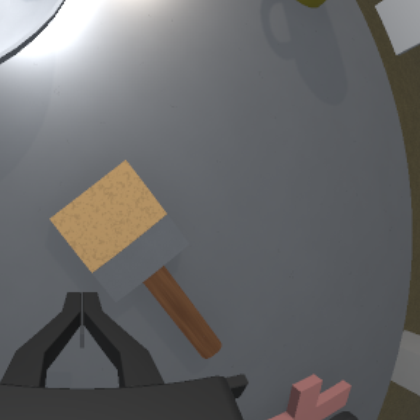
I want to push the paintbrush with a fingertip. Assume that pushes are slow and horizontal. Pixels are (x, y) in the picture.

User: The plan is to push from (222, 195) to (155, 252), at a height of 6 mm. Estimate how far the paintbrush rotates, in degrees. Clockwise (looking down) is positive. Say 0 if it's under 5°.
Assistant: 0
